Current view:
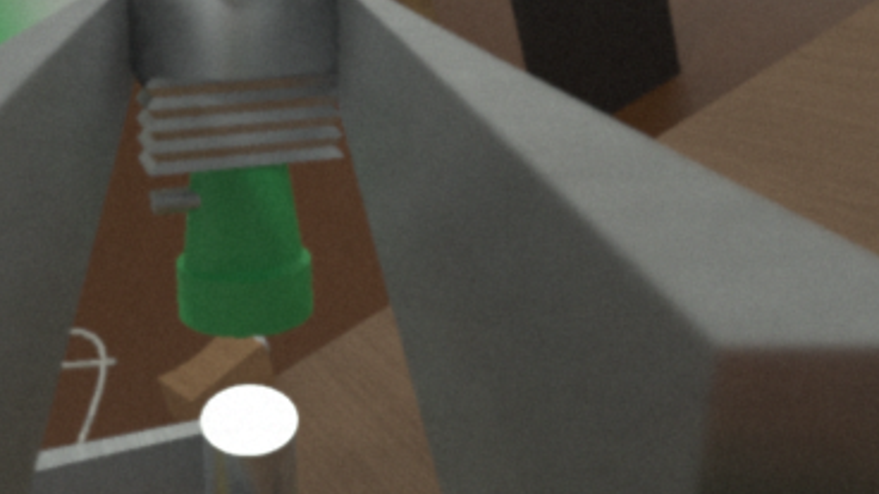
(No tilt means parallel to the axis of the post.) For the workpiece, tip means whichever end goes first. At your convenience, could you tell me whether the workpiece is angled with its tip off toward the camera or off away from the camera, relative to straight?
Toward

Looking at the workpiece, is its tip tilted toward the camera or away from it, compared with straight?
toward

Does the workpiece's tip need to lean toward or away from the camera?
It needs to lean away from the camera.
